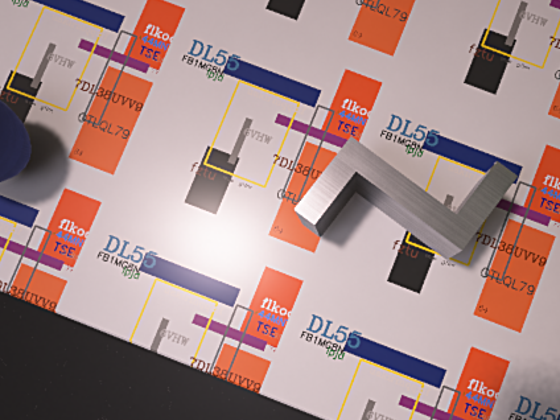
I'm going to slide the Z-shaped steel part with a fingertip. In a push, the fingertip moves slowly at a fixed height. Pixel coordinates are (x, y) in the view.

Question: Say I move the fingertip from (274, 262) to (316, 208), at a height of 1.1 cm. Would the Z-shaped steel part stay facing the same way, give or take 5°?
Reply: No
